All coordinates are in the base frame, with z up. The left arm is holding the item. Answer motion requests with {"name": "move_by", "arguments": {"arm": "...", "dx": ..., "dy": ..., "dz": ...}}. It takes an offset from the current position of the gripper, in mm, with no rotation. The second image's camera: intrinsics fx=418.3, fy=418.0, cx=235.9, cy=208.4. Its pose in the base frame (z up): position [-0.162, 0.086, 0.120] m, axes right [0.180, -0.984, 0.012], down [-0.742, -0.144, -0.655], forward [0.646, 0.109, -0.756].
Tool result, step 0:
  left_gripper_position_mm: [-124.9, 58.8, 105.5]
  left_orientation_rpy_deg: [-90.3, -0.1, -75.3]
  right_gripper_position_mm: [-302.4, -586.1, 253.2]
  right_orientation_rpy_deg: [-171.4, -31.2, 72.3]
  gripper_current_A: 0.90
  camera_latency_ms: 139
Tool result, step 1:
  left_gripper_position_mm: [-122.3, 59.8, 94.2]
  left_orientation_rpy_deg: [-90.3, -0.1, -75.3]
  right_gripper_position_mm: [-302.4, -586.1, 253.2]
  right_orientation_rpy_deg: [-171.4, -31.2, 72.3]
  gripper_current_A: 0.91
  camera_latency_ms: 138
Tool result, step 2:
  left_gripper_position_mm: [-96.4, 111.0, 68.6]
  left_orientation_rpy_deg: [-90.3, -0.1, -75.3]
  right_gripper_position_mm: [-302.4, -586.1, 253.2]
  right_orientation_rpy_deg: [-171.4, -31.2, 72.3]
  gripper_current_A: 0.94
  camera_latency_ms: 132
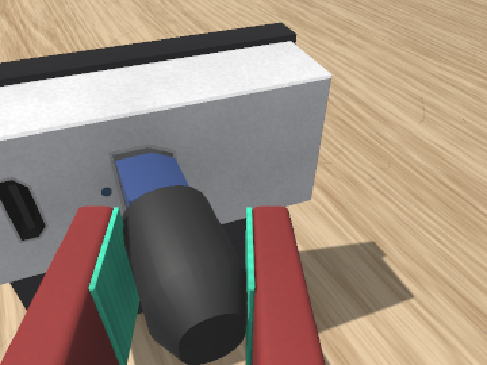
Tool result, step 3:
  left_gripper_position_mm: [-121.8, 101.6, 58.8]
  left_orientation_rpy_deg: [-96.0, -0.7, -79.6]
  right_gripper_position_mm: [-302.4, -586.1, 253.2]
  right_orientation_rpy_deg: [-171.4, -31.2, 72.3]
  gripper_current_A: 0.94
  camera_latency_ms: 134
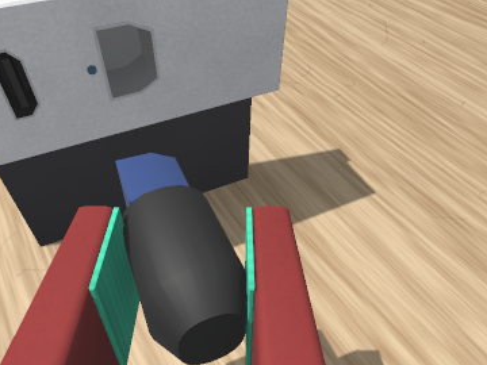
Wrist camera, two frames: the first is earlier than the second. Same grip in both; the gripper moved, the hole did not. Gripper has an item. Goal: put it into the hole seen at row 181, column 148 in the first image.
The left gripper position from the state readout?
[-121.8, 101.6, 58.8]
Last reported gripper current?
0.94 A
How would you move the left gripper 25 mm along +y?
{"name": "move_by", "arguments": {"arm": "left", "dx": 0.0, "dy": 25.0, "dz": 0.0}}
